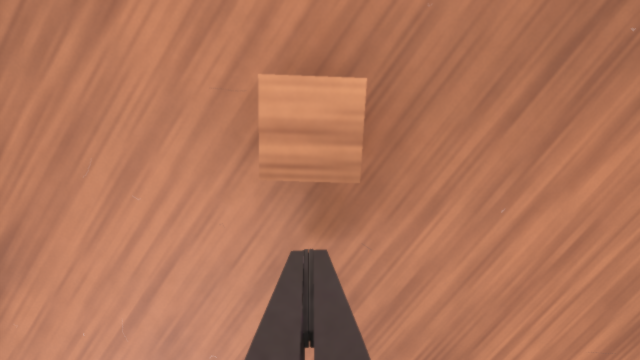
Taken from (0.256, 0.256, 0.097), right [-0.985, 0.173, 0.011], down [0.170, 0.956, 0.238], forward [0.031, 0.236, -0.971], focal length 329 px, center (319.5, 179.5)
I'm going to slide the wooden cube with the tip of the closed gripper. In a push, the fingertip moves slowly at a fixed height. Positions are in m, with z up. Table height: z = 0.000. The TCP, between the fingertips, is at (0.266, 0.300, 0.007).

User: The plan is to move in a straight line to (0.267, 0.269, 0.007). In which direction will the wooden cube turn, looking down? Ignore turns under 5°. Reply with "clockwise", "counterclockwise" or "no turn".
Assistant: clockwise

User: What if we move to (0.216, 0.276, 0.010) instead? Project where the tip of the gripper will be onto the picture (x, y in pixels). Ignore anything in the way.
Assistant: (473, 149)

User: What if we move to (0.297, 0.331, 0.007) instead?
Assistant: (231, 356)
